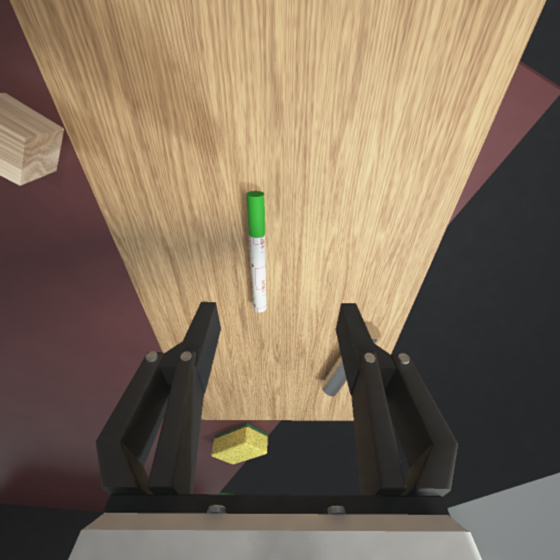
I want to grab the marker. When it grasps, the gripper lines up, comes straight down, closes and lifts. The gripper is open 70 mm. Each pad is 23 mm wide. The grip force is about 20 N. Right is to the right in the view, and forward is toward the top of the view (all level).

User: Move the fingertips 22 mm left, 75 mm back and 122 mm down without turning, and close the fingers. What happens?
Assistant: It's held firmly, and lifts cleanly.
